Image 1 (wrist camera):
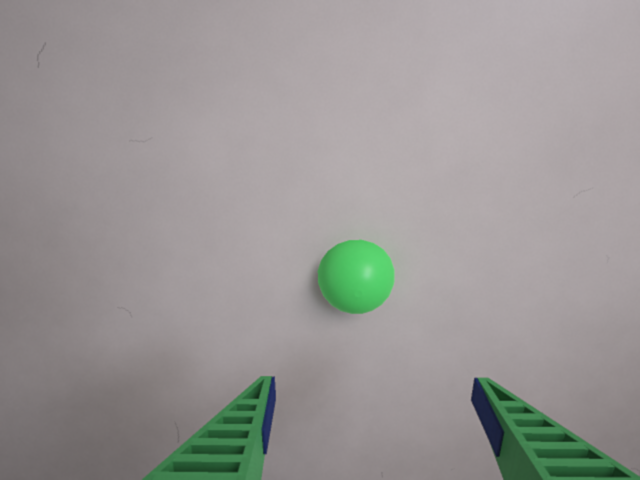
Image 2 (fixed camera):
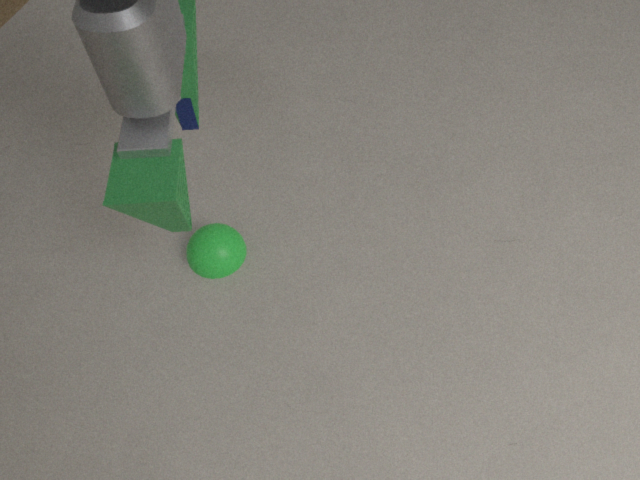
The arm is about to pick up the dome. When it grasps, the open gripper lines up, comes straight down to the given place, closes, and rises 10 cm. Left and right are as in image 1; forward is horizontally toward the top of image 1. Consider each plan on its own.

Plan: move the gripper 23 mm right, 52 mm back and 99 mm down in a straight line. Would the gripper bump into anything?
Yes

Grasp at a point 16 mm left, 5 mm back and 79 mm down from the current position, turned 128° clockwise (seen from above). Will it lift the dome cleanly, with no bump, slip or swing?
No.
